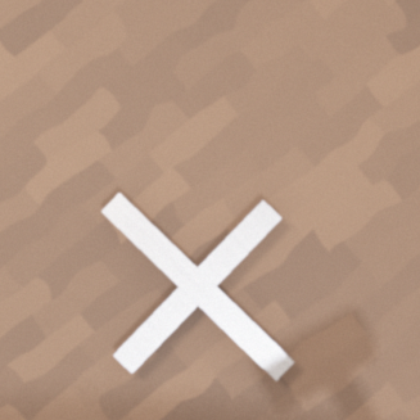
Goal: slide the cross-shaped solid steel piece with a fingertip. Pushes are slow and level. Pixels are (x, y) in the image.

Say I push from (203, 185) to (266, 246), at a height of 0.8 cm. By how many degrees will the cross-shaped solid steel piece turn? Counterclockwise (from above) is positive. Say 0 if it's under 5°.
-22
